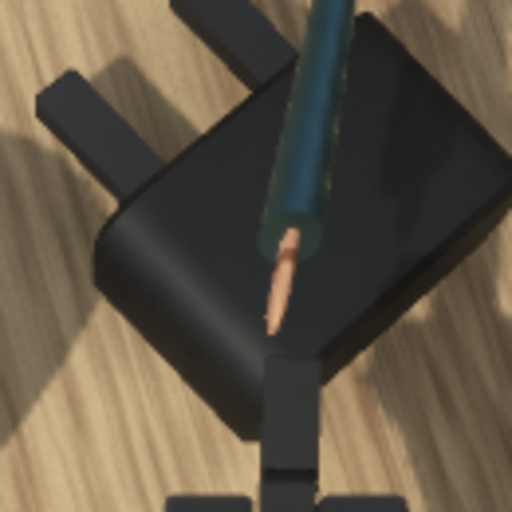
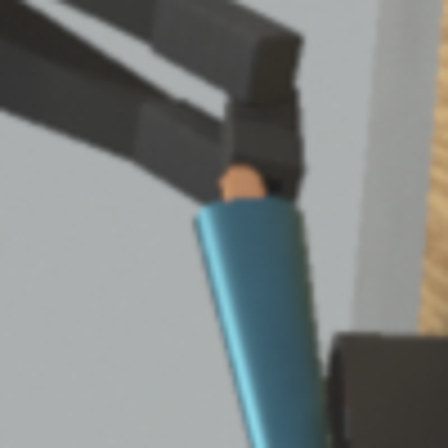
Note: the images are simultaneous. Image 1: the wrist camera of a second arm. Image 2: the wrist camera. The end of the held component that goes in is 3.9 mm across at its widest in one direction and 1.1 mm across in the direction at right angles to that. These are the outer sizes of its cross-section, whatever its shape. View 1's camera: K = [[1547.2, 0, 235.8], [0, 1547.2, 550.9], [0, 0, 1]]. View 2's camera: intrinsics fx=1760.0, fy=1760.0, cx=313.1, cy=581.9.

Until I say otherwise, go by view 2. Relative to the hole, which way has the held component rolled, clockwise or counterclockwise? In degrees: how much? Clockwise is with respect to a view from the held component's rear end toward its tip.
Unclear from this view: probably between 8.0 degrees clockwise and 20.0 degrees counterclockwise. A closer look or another angle would help.
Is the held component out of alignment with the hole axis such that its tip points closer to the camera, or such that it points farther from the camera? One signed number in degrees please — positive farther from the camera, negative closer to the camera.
-9.0
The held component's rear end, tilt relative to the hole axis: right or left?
right
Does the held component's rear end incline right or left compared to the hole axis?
right
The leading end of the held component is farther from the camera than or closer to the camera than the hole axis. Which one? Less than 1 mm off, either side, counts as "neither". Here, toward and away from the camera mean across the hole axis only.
closer
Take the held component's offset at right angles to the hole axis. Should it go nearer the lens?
No
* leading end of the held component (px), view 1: [272, 330]
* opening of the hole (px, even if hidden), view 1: [293, 367]
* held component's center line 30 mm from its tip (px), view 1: [328, 30]
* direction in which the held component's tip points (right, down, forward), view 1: [-0.18, 0.95, -0.27]
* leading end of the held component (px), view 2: [239, 171]
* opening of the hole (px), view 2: [263, 184]
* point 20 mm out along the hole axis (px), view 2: [266, 273]
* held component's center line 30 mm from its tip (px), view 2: [274, 357]
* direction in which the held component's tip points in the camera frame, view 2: [-0.13, -0.70, 0.70]
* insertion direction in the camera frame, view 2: [-0.04, -0.59, 0.81]
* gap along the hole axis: 2.4 mm
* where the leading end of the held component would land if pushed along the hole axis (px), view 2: [239, 161]
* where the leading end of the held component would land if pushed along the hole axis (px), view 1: [271, 357]
